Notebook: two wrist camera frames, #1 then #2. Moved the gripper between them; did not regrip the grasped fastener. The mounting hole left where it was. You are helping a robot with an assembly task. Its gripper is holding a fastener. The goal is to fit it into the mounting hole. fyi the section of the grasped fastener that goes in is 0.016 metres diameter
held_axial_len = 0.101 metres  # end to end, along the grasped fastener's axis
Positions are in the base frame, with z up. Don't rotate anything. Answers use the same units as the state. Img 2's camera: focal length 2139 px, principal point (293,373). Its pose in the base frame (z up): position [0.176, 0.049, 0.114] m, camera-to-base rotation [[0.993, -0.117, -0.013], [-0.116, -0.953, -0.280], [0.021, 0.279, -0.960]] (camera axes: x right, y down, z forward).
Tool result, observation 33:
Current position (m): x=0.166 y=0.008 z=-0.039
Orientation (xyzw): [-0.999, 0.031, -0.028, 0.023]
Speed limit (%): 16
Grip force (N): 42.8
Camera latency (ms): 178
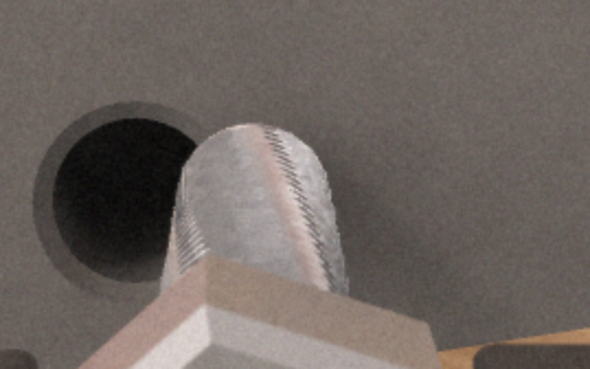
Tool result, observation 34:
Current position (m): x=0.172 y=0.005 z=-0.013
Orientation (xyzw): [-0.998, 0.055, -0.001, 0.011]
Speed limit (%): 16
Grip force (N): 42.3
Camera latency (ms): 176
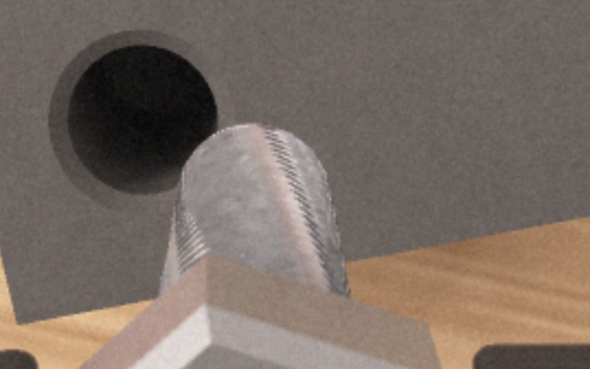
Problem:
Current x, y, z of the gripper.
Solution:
x=0.172 y=0.005 z=-0.013
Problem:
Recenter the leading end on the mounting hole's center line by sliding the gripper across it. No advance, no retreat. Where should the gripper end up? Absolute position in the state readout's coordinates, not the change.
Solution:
x=0.160 y=0.009 z=-0.013
